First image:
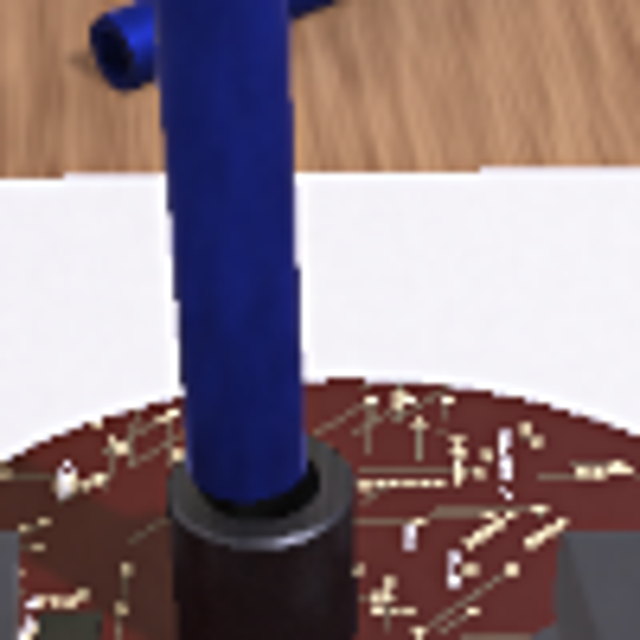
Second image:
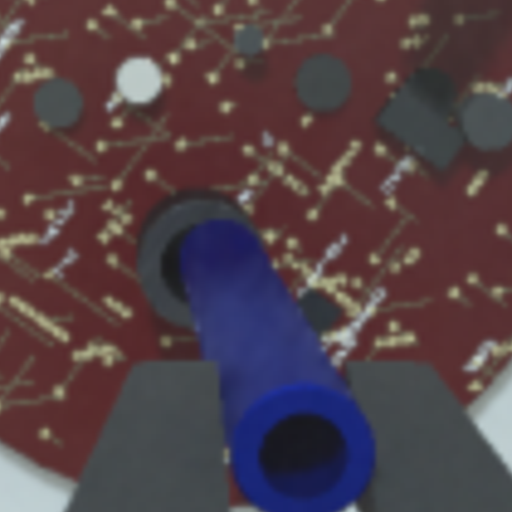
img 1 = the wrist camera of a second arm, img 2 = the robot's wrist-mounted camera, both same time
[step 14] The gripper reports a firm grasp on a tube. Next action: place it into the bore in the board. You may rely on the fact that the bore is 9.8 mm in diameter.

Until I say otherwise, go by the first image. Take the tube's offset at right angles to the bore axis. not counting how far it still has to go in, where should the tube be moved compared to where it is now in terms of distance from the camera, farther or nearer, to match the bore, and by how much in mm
farther, 2 mm
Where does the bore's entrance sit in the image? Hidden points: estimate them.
[259, 482]
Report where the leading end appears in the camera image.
[246, 462]
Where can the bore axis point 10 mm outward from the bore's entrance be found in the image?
[254, 382]
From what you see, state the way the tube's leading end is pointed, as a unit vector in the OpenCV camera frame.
[0.08, 0.77, 0.63]
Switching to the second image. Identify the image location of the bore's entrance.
[202, 265]
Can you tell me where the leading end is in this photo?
[221, 259]
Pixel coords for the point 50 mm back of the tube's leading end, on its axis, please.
[254, 338]
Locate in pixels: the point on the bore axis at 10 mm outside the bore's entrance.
[206, 278]
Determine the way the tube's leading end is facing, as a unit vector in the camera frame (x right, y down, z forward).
[-0.01, -0.16, 0.99]
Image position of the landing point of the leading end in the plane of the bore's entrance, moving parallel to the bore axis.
[219, 255]
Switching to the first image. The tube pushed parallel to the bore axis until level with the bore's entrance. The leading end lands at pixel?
[248, 499]
